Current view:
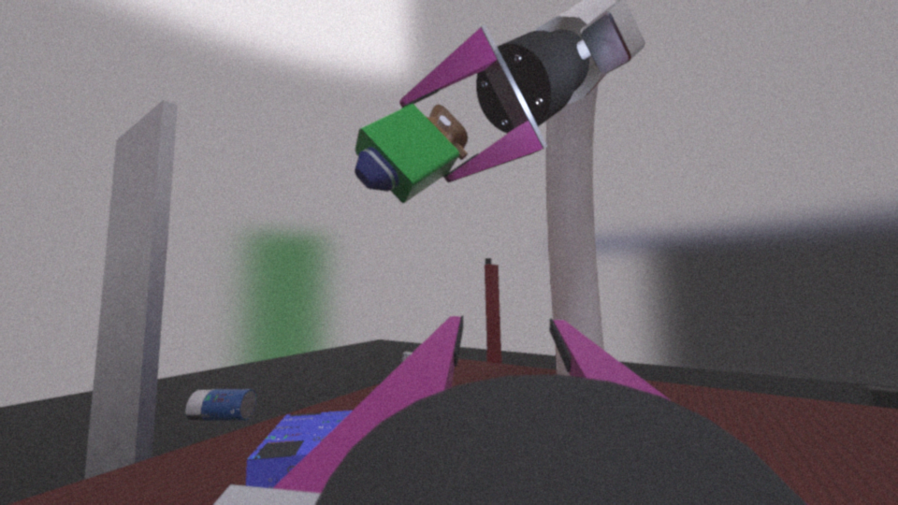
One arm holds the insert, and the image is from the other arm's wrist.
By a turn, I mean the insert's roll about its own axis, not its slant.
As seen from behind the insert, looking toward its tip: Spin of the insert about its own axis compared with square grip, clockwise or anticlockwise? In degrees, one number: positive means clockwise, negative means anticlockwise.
+20

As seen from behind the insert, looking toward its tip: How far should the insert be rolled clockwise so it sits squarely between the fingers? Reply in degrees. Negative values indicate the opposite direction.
-20

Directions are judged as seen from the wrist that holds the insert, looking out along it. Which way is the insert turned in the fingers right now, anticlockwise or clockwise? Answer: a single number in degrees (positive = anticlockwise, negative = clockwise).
-20
